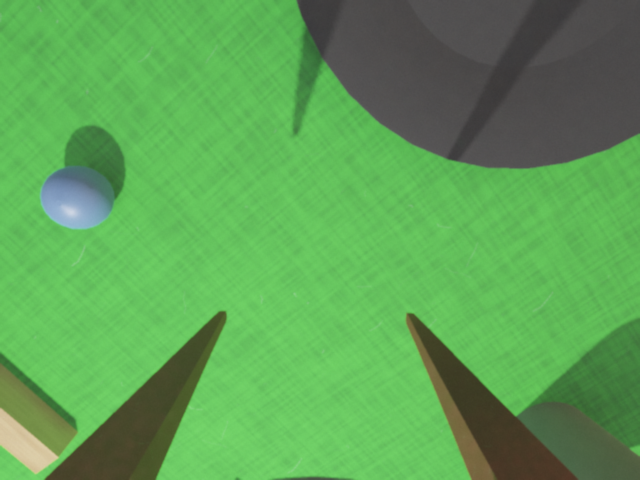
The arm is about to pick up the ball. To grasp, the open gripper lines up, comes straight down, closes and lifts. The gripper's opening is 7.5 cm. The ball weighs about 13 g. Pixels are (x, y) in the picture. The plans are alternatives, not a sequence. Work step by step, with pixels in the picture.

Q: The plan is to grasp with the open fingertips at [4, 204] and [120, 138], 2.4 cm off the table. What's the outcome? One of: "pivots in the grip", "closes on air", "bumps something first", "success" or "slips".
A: Way in: clear.
The fingers overlap it by 0.5 cm from their tips.
They meet a corner or a slope.
That's too steep for friction to hold.
Answer: slips

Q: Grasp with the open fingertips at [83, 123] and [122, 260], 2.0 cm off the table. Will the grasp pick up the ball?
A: Way in: clear.
The fingers overlap it by 0.8 cm from their tips.
They meet a corner or a slope.
That's too steep for friction to hold.
Answer: No.

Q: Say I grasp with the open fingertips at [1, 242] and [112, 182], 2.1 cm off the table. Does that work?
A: Way in: clear.
The fingers overlap it by 1.4 cm from their tips.
Width at the pads: 3.2 cm
Once gripped, the pads press on it about 10° from head-on.
Weight: about 13 g
Center of mass: [79, 197], 0.2 cm horizontally from the middle of where it's gripped
The pads can hold that.
Answer: Yes.

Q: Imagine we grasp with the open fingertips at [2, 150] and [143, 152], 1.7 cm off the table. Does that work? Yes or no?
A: Way in: clear.
Between the pads: nothing. They close 0.5 cm to the side of it.
Answer: No

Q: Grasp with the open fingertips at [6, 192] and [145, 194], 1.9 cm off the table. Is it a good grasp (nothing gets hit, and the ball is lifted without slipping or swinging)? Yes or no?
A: Way in: clear.
The fingers overlap it by 1.5 cm from their tips.
Width at the pads: 3.3 cm
Once gripped, the pads press on it about 10° from head-on.
Weight: about 13 g
Center of mass: [79, 197], 0.2 cm horizontally from the middle of where it's gripped
The pads can hold that.
Answer: Yes

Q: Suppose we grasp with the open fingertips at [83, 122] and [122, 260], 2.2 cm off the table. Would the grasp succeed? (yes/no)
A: Way in: clear.
The fingers overlap it by 0.4 cm from their tips.
They only catch its edge, so the first finger pushes it aside.
Answer: no
